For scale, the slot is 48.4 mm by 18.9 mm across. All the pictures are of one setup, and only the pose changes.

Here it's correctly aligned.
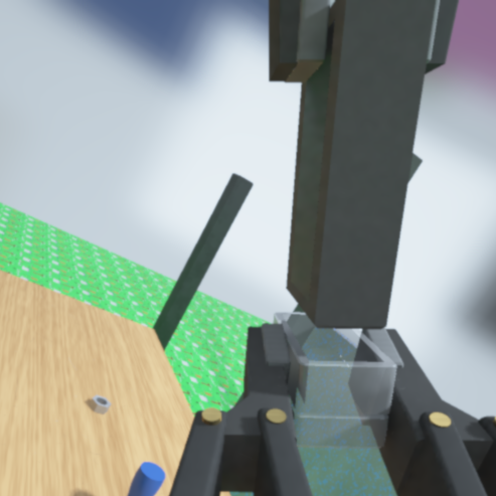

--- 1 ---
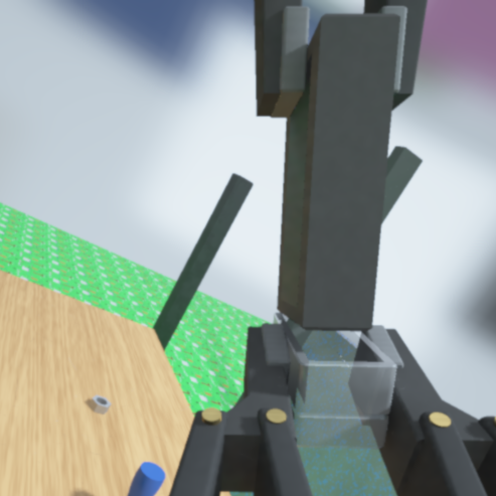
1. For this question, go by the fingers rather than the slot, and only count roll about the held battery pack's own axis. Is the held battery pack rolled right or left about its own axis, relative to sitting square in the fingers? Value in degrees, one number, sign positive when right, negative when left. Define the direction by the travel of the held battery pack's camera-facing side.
0.0
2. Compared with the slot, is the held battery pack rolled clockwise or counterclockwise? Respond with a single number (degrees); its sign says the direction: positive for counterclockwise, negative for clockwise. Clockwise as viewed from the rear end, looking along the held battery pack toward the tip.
0.0
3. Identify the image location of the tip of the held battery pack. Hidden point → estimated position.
(316, 320)
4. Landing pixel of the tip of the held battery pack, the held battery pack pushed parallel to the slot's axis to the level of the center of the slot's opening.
(315, 330)
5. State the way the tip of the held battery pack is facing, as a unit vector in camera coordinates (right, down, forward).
[-0.01, 0.98, 0.20]

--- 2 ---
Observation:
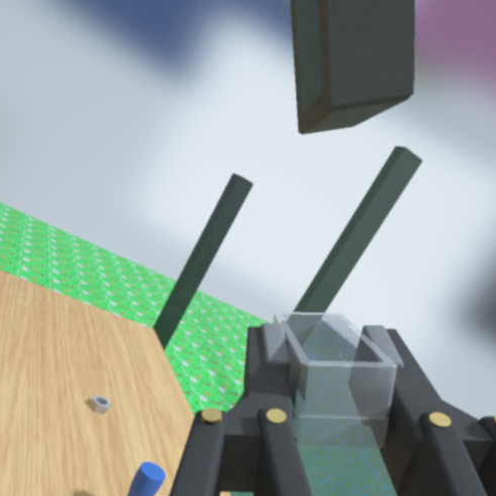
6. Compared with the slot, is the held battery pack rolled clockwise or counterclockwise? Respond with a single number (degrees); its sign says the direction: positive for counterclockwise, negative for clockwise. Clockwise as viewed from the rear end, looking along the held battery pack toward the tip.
-1.0
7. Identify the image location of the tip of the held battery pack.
(345, 120)
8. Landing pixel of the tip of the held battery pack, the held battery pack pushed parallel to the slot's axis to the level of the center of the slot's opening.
(323, 330)
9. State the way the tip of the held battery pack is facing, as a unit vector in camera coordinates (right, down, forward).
[0.14, 0.94, 0.32]

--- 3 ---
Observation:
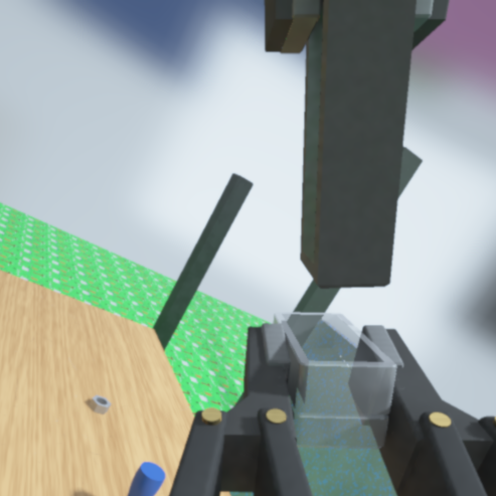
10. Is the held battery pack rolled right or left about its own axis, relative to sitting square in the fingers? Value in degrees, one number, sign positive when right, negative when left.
-4.8
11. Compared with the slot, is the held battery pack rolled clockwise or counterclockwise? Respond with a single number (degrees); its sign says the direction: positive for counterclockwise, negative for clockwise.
-4.8
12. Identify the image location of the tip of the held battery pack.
(337, 273)
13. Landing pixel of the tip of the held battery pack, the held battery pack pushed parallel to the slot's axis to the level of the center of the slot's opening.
(331, 329)
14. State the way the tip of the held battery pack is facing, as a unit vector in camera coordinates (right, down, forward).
[0.05, 0.94, 0.33]

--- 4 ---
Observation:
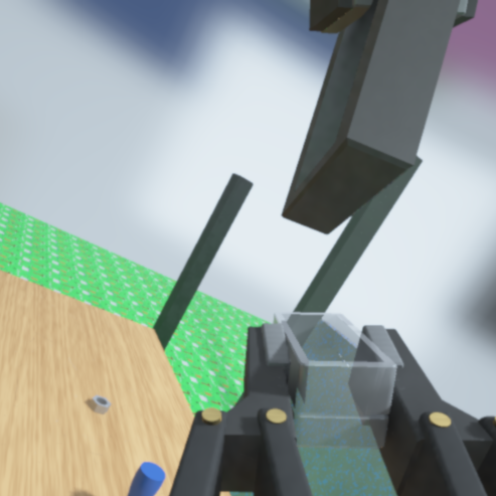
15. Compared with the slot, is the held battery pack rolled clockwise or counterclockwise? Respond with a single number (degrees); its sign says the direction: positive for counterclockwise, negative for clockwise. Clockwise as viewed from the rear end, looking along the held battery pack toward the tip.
6.2
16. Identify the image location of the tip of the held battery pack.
(335, 197)
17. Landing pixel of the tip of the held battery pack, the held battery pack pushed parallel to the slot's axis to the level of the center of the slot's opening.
(321, 328)
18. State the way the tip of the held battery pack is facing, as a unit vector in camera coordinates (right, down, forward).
[-0.31, 0.94, -0.13]

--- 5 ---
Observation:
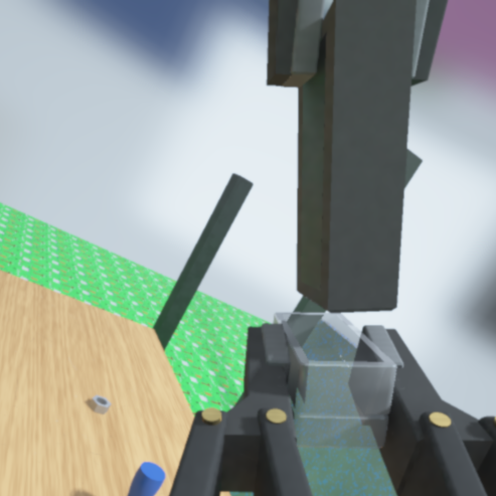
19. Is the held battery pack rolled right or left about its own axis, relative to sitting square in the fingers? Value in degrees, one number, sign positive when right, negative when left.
-0.4
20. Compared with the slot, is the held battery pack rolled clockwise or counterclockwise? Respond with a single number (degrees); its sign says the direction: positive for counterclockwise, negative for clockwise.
0.0
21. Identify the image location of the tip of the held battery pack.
(338, 301)
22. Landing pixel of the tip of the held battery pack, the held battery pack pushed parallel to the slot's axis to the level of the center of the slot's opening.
(335, 328)
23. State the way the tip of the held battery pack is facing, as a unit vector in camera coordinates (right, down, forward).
[0.05, 0.97, 0.25]

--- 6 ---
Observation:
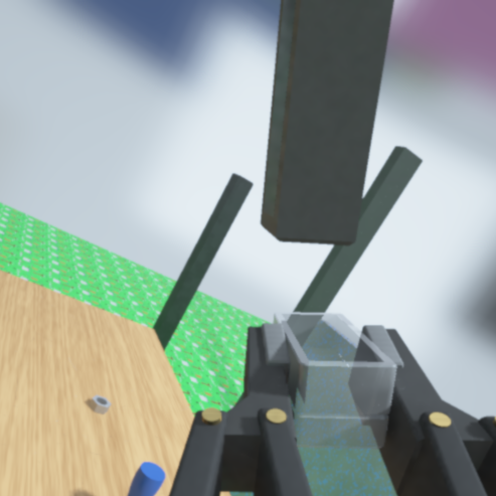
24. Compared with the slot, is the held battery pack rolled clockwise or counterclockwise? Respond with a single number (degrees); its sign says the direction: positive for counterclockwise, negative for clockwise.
-1.3
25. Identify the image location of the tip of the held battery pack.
(298, 235)
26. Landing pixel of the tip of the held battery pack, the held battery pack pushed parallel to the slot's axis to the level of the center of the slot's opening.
(290, 338)
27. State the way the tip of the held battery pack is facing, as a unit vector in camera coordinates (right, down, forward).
[-0.05, 0.94, 0.34]

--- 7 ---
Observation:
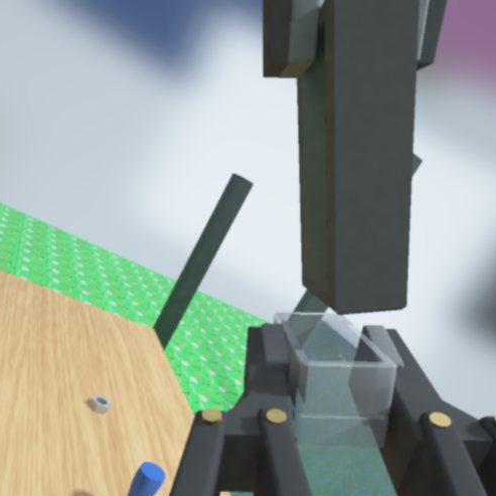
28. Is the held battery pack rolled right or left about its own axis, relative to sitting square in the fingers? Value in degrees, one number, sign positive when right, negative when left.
-0.1
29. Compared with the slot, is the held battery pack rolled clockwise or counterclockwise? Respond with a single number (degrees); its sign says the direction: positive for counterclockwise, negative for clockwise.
0.0
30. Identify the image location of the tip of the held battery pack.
(345, 297)
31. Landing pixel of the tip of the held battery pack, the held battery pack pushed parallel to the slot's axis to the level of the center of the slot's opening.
(341, 330)
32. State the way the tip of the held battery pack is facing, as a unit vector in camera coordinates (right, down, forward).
[0.09, 0.95, 0.30]
